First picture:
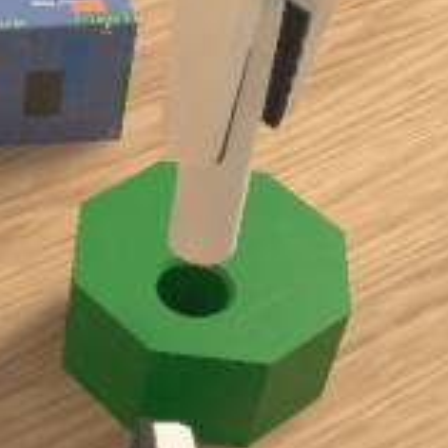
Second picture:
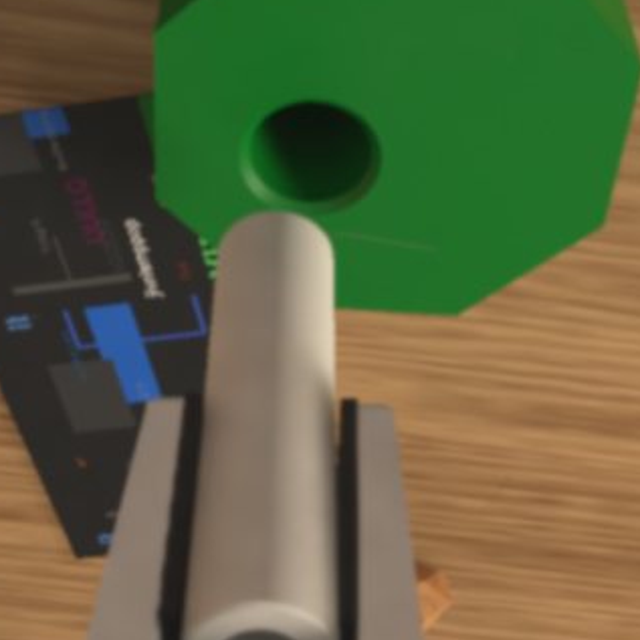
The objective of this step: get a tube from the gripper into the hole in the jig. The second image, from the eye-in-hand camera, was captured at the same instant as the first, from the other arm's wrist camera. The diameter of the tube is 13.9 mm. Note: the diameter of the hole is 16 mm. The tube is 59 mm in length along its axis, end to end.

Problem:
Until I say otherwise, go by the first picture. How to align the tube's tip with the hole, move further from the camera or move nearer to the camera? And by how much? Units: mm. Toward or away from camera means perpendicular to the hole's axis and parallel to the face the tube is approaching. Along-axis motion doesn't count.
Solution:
Further, 4 mm
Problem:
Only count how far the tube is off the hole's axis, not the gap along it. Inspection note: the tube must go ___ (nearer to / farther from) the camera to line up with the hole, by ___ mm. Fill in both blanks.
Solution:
Farther from, 4 mm
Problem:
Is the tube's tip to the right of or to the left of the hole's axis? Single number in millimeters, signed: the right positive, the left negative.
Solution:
0
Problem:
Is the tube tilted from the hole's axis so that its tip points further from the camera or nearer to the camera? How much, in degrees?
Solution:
Nearer, 2.2 degrees
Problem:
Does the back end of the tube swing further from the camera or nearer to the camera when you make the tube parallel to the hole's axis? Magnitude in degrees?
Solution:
Nearer, 2.2 degrees
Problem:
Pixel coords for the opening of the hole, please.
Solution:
[193, 286]
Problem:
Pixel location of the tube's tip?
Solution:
[201, 241]
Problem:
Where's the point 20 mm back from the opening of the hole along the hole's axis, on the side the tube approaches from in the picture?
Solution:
[208, 220]
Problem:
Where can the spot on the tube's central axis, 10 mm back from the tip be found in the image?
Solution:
[208, 205]
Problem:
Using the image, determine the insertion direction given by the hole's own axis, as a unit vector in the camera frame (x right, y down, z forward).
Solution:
[-0.04, 0.67, 0.74]
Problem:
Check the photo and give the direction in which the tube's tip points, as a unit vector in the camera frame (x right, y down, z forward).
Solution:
[-0.02, 0.70, 0.71]
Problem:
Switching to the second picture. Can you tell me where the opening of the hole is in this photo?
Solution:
[310, 159]
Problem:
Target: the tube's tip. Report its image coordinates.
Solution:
[275, 258]
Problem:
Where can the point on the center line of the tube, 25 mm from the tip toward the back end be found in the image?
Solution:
[270, 397]
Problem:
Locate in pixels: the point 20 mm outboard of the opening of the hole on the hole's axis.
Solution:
[307, 256]
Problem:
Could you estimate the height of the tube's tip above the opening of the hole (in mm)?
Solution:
18 mm
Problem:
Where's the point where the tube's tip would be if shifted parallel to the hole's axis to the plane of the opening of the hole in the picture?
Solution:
[280, 171]
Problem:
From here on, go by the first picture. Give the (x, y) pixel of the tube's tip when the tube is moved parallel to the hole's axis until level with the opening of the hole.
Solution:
[188, 300]
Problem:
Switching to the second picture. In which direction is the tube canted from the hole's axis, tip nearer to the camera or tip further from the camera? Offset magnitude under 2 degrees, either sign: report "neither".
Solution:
Further
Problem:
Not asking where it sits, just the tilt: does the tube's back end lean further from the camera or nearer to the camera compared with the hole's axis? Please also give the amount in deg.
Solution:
Nearer, 2.9 degrees
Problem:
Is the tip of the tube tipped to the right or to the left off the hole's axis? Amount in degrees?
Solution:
Left, 0.7 degrees
